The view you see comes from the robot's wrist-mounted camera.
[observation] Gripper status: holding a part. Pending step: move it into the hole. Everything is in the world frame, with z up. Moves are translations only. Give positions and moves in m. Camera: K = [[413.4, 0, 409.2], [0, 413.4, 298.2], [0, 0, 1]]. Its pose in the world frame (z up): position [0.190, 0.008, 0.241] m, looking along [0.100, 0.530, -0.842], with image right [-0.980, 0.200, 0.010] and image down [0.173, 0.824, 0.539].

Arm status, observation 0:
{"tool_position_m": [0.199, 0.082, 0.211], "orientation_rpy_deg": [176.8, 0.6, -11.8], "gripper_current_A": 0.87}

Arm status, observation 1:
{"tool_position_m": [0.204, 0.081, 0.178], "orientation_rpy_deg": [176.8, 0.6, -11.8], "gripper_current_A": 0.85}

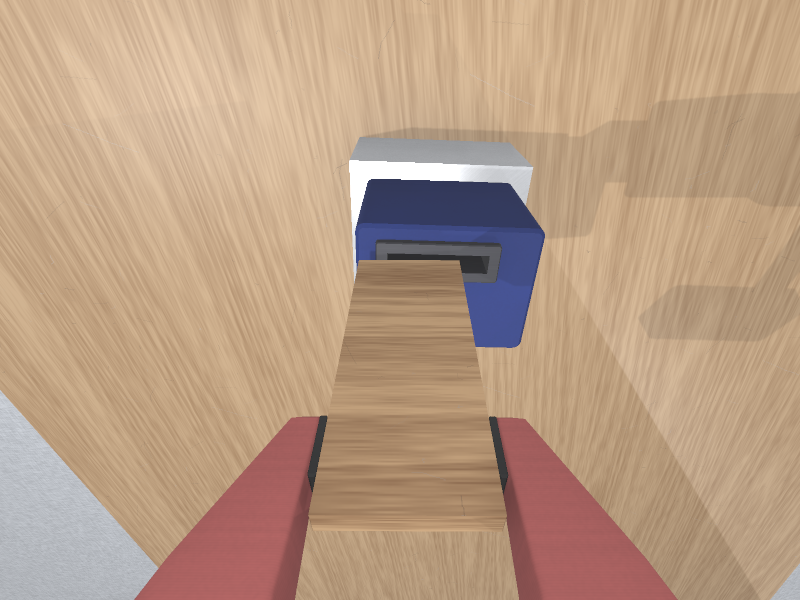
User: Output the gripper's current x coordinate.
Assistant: 0.204 m
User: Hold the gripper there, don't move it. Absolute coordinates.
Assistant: [0.204, 0.081, 0.178]
